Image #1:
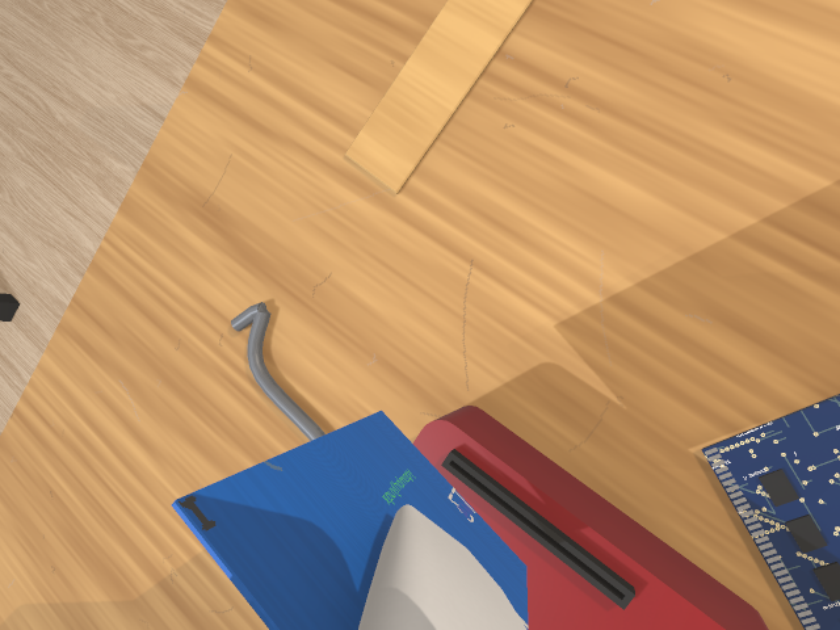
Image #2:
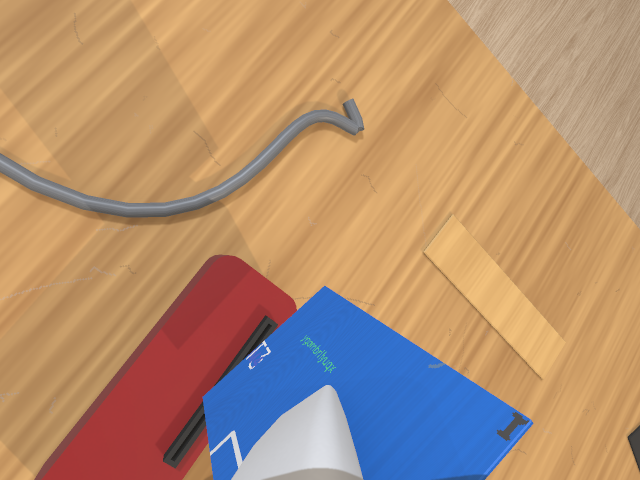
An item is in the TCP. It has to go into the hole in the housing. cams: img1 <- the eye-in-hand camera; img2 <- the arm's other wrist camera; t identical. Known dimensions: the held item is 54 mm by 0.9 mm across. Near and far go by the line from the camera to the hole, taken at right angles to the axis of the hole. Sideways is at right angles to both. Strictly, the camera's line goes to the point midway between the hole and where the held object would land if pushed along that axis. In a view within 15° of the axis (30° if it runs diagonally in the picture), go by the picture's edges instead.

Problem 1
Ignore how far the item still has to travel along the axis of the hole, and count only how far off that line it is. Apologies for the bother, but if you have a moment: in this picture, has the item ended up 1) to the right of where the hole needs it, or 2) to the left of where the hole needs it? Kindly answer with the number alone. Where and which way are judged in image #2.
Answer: 1
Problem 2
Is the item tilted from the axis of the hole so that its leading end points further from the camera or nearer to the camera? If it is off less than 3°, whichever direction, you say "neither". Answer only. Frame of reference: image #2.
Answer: Nearer
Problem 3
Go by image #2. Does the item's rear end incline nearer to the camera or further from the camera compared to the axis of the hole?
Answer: Further
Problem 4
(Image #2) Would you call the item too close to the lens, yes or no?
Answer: Yes
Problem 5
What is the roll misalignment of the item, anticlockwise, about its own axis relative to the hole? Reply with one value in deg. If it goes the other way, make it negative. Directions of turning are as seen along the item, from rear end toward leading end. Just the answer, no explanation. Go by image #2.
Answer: -11
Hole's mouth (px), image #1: [531, 525]
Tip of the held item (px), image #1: [450, 486]
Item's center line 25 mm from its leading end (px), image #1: [434, 516]
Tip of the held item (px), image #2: [266, 339]
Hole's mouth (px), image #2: [223, 389]
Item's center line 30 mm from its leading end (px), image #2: [290, 380]
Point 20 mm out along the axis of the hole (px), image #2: [231, 411]
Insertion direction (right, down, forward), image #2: [-0.34, 0.03, 0.94]
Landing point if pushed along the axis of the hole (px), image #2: [260, 333]
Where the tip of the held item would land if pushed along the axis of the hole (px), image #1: [461, 475]
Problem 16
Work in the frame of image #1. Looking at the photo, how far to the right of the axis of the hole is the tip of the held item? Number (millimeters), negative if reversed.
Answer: -19.5
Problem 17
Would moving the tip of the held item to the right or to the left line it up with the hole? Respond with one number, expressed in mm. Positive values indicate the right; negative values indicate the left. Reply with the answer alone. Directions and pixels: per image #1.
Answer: 19.5
